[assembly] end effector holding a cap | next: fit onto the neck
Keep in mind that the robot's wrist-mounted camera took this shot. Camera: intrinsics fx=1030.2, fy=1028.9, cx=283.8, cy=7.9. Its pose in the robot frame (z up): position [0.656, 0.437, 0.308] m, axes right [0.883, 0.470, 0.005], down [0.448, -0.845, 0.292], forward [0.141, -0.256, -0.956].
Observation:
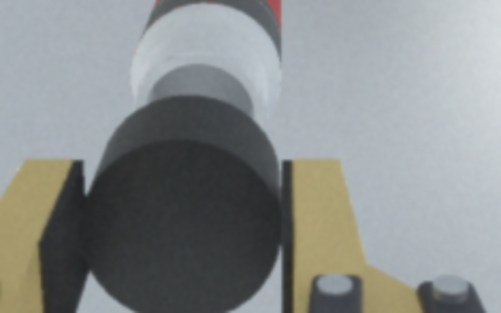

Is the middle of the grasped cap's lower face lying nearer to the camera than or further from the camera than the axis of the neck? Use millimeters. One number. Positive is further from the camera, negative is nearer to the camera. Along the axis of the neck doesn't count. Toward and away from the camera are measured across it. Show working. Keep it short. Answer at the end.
Leading end at [190, 179], neck at [199, 115]
Gap along the axis ≈ 24.7 mm
Pushed straight on, it lands at [199, 126]
Its miss has a component of 10.0 px further from the camera
Scale that way ≈ 4.39 px/mm
Offset = 10.0 / 4.39 = 2.3 mm
Final answer: 2.3
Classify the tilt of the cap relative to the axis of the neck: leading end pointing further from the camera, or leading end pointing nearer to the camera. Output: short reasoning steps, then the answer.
If it were straight, the cap would be seen about 27° from end-on
It's seen about 25° from end-on
Its back end leans 27 - 25 = 2° nearer to the camera, so its leading end points further from the camera
Final answer: Further
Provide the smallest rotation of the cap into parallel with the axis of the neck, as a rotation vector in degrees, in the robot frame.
[2, 0, 0]
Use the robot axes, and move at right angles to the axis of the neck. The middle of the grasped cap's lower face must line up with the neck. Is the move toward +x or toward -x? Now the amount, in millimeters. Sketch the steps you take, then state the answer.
Move to the right ≈ -0.6 mm, along [0.96, 0.29, 0.00]
Move further from the camera ≈ -2.3 mm, along [0.29, -0.96, 0.00]
x: -0.6 × 0.96 + -2.3 × 0.29 = -1.2 mm
Final answer: -x, 1.2 mm
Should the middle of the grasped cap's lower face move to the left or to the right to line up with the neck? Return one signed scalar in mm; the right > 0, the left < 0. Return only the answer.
-0.6
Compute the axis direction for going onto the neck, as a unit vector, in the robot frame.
[0.00, 0.00, -1.00]
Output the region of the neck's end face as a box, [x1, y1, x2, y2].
[134, 54, 263, 174]
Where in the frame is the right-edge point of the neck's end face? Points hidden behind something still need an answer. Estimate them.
[262, 127]
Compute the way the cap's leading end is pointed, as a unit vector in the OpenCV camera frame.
[-0.01, -0.26, 0.97]
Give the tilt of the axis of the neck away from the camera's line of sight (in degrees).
23°
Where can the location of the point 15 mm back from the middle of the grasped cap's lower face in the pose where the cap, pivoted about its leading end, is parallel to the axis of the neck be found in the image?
[183, 218]
